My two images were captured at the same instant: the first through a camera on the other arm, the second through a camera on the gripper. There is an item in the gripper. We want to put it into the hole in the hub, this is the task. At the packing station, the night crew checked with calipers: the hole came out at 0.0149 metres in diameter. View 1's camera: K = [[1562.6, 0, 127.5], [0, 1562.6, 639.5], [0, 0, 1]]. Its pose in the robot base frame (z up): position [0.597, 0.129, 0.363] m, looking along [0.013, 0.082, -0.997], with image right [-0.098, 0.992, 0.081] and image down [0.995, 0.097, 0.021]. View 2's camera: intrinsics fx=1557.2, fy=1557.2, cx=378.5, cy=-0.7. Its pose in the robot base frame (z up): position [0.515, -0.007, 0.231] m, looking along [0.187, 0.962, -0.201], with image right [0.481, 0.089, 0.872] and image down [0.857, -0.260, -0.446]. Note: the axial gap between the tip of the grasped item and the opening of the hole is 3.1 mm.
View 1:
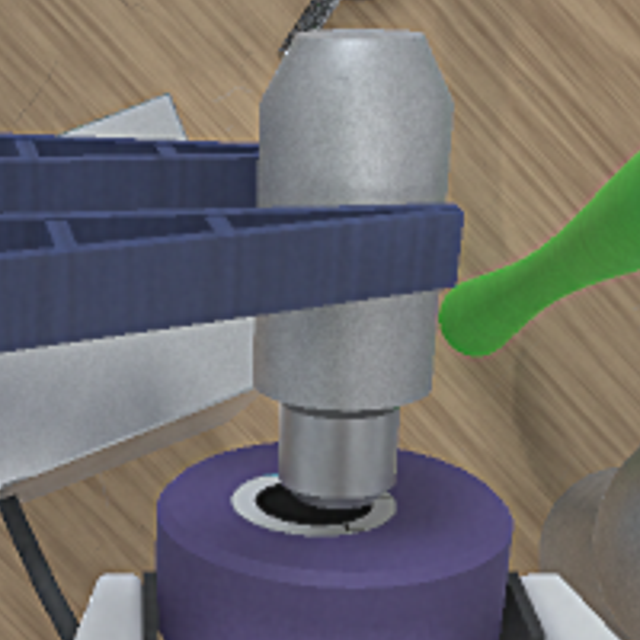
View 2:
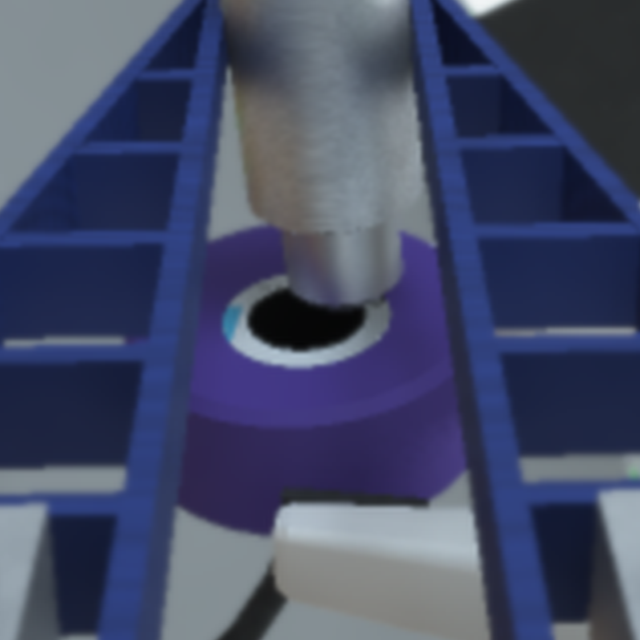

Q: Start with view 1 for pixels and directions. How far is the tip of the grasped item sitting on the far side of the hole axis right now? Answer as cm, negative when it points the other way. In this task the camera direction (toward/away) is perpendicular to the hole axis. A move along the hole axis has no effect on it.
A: -0.45
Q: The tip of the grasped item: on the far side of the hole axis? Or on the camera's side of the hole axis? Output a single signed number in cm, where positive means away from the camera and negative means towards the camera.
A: -0.45
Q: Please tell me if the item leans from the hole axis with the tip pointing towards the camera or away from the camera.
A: towards
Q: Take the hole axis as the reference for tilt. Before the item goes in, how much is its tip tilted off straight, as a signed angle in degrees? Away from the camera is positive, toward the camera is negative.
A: -2°
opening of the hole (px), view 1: (313, 502)
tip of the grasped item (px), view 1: (335, 494)
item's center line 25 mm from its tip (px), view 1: (346, 291)
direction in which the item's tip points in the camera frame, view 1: [0.01, 0.90, 0.43]
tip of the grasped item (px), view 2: (346, 287)
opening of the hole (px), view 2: (306, 316)
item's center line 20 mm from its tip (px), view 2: (330, 143)
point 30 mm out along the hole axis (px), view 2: (291, 97)
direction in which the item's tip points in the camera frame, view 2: [0.09, 0.92, 0.38]
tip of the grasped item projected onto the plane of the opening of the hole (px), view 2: (347, 308)
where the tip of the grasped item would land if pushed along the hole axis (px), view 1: (333, 517)
